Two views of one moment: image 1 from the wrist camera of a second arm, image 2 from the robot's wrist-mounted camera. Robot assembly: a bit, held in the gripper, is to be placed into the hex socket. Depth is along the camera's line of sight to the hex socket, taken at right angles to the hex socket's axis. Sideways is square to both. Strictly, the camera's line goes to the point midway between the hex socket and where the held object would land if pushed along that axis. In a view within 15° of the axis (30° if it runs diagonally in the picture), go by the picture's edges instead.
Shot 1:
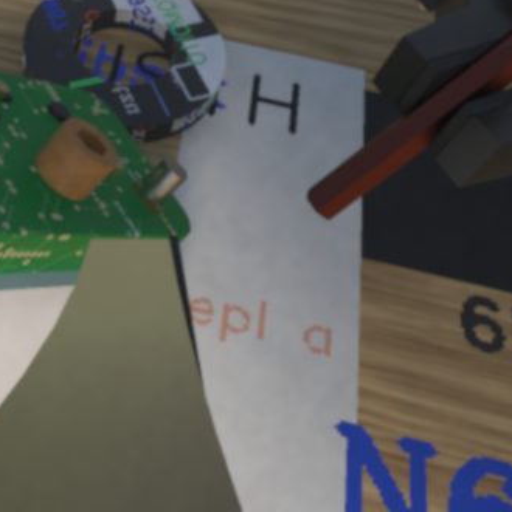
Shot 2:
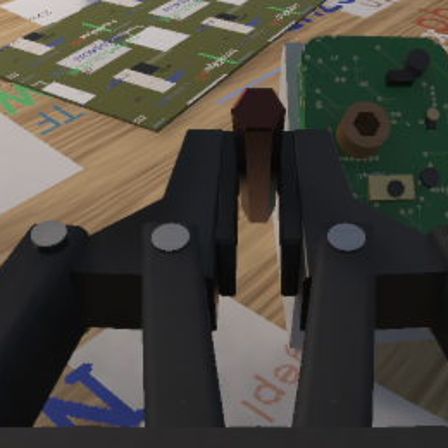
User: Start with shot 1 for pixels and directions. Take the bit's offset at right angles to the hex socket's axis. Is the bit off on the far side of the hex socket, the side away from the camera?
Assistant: Yes
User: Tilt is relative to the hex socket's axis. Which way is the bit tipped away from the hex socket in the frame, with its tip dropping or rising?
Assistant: rising
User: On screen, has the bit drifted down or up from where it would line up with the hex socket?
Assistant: Down
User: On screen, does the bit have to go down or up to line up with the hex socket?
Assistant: Up
